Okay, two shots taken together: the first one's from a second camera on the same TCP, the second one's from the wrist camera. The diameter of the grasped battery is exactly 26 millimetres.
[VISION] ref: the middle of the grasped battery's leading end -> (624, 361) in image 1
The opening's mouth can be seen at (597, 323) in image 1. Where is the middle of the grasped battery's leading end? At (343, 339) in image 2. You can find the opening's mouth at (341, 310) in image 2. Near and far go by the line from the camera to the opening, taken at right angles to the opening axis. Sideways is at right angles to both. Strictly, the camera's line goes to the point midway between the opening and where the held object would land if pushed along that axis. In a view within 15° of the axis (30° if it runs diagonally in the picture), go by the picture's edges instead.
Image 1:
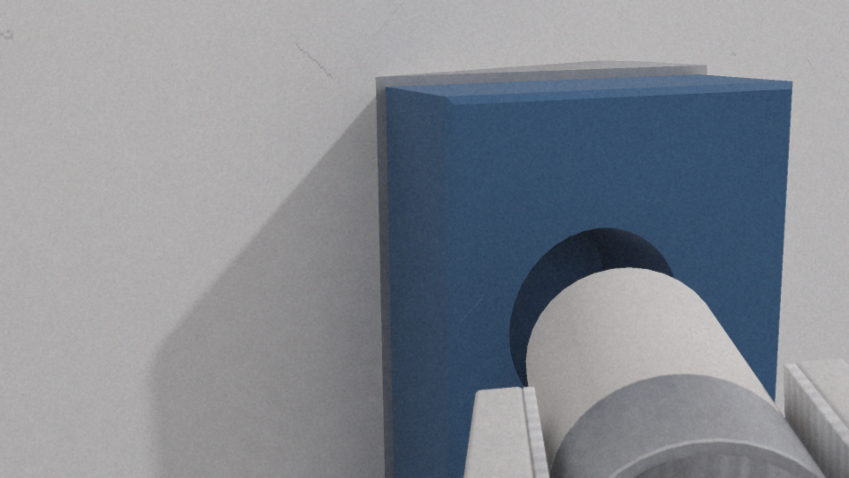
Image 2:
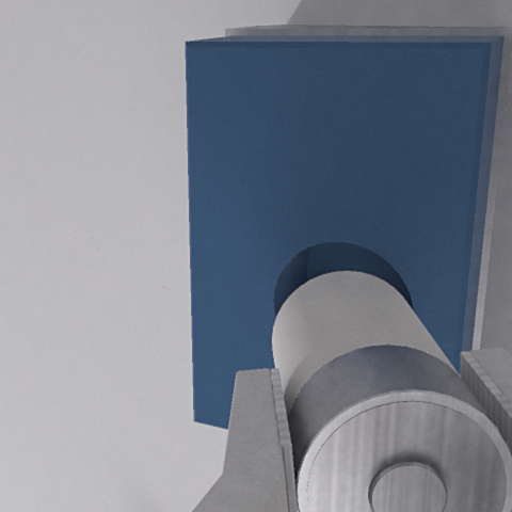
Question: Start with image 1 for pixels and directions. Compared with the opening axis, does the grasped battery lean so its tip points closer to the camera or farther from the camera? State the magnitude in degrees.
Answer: Farther, 19°
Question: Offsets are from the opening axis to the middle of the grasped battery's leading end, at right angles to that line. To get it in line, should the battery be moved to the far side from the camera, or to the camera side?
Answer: To the far side from the camera, 3.6 mm.
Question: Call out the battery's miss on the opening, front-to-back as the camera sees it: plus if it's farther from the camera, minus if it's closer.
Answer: -3.6 mm
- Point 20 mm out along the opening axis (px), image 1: (677, 364)
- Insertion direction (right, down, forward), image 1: [-0.36, -0.18, 0.91]
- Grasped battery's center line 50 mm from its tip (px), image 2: (406, 492)
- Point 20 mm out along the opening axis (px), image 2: (310, 349)
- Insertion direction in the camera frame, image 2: [0.43, -0.29, 0.85]
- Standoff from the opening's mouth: 14.6 mm
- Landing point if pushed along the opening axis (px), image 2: (363, 310)
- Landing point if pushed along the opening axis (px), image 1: (569, 331)
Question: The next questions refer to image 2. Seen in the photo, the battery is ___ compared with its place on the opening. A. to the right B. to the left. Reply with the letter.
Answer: A
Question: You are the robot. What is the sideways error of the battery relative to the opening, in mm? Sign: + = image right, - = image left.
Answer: +4.5 mm
